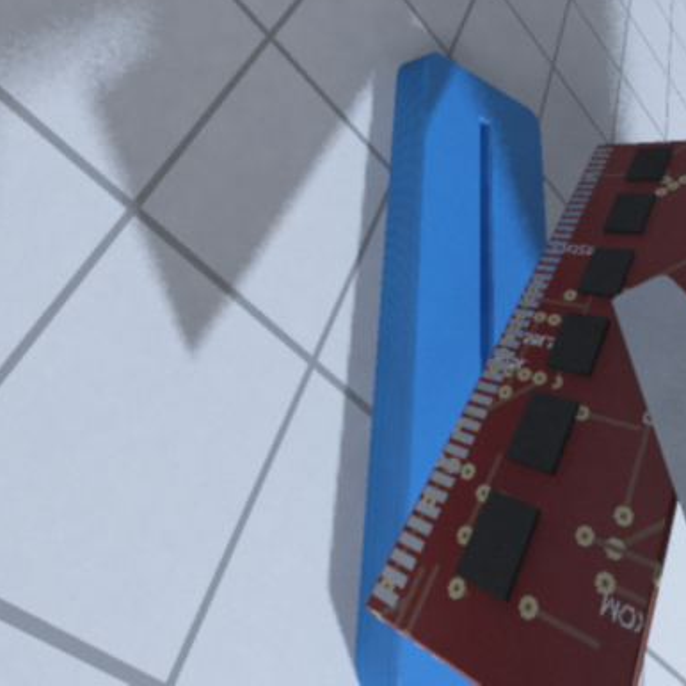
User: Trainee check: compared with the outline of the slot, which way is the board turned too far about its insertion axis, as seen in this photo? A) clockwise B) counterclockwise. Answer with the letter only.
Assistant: A
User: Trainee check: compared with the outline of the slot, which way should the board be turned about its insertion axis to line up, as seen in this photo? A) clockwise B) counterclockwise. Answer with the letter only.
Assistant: B
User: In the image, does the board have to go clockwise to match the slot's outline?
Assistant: No.
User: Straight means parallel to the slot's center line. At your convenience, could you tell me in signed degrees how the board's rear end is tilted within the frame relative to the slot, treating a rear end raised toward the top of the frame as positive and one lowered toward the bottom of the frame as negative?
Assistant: -8°
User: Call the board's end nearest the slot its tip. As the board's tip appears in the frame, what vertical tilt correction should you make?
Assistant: Tip tilted down
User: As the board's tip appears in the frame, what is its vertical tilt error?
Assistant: Tip tilted up
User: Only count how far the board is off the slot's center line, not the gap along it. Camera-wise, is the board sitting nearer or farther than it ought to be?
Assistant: nearer
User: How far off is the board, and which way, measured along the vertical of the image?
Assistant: 4.0 mm toward the top
